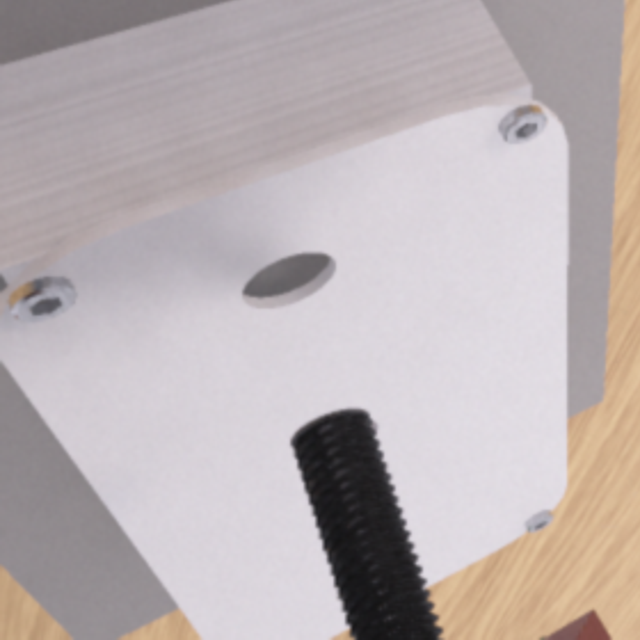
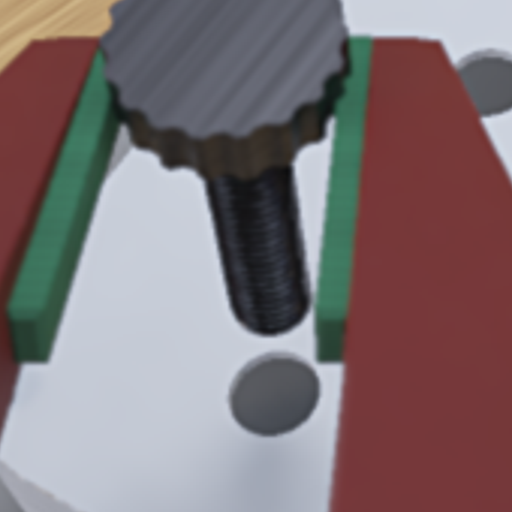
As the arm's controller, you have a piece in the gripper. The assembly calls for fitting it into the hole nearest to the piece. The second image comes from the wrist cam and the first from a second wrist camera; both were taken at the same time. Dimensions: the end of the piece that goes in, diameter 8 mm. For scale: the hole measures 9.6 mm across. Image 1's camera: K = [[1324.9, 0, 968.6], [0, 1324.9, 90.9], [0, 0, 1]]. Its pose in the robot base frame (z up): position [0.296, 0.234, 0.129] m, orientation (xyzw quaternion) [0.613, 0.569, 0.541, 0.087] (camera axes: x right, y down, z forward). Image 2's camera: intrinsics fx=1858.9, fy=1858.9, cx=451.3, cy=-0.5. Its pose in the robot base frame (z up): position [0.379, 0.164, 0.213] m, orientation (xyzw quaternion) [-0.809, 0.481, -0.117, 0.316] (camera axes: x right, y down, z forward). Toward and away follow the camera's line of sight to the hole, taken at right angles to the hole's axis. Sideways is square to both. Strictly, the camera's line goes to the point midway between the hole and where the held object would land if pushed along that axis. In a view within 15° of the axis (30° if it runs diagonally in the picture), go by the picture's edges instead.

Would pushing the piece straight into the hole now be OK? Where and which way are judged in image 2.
Not yet. Swing the piece's rear end 5° left and 2° to the far side, pivoting on its tip. Shift the piece 3.0 mm left. Then push it straight in.
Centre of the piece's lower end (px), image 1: (330, 426)
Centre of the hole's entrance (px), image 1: (290, 280)
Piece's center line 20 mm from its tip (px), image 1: (389, 608)
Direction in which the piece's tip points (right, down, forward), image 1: [-0.48, -0.78, 0.40]
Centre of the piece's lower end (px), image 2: (271, 302)
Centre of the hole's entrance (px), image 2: (274, 393)
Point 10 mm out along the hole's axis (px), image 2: (255, 345)
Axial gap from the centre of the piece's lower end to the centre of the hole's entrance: 16.9 mm
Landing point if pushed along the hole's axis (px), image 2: (303, 385)
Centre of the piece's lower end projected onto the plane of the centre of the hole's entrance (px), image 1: (272, 298)
